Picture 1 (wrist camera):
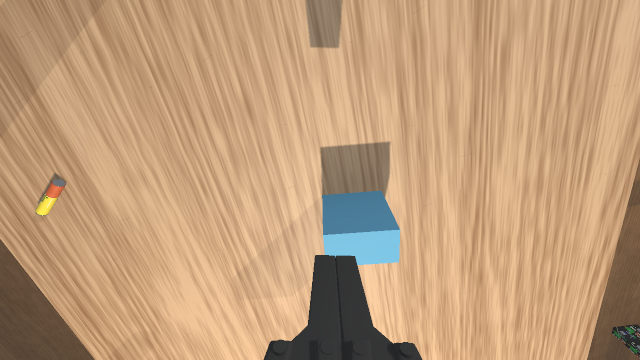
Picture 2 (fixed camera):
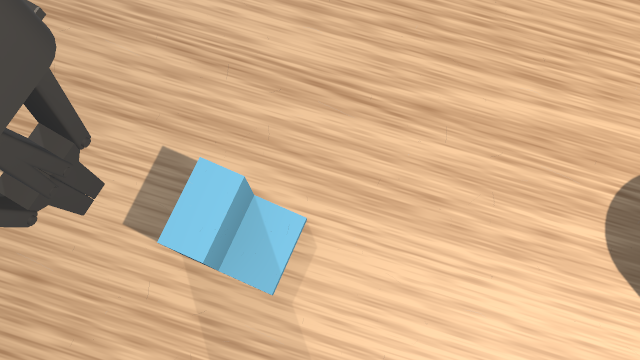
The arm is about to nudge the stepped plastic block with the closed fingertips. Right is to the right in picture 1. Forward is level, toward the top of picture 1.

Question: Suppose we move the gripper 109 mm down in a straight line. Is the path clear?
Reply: Yes
